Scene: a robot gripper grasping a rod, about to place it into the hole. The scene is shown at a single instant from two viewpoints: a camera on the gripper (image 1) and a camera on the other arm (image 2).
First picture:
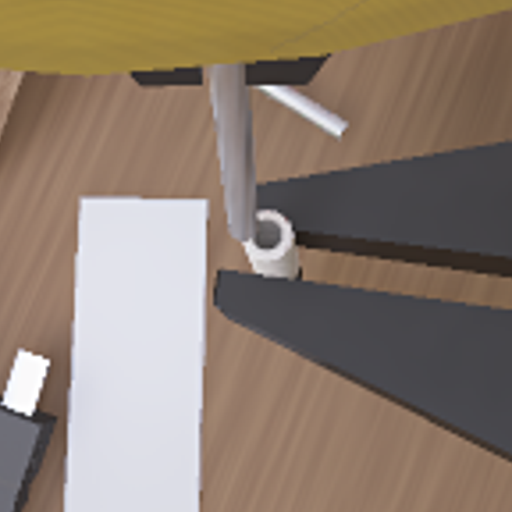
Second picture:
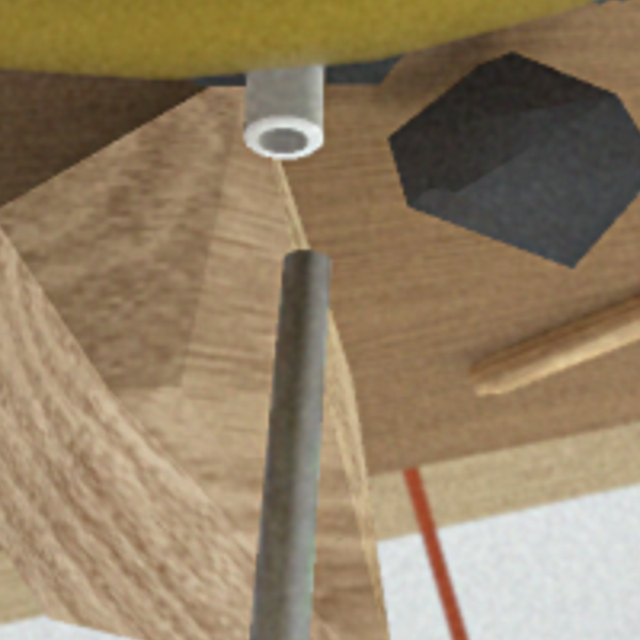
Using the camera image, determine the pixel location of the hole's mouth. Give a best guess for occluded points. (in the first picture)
[267, 234]
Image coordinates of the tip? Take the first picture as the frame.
[244, 226]
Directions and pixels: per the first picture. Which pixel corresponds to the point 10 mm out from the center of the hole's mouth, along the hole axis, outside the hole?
[260, 215]
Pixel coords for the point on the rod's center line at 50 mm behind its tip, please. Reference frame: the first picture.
[228, 73]
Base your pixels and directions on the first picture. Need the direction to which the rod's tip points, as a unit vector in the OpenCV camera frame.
[0.06, 0.52, 0.85]
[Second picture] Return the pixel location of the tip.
[307, 261]
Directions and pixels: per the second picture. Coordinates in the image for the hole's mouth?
[283, 141]
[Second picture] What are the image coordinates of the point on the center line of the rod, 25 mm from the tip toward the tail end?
[284, 577]
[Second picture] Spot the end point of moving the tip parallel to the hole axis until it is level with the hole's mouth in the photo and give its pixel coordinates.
[307, 150]
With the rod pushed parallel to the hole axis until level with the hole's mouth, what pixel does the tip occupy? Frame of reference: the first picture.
[251, 247]
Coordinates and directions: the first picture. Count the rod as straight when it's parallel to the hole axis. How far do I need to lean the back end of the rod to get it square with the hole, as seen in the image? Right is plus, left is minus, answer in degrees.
-5°
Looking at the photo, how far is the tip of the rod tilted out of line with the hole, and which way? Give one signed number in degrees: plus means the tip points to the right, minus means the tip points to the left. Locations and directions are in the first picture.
-5°
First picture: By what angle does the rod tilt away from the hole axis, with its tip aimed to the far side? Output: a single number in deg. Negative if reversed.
-1
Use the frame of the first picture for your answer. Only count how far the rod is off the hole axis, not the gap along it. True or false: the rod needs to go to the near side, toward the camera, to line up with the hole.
False
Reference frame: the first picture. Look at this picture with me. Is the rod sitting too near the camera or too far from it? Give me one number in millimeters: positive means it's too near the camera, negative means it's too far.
+1 mm
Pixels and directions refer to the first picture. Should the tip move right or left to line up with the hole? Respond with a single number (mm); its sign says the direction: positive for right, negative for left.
3
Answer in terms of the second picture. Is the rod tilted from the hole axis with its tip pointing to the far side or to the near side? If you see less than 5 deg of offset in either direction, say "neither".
neither
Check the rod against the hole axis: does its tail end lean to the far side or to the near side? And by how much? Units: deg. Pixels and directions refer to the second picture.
Near side, 3 deg
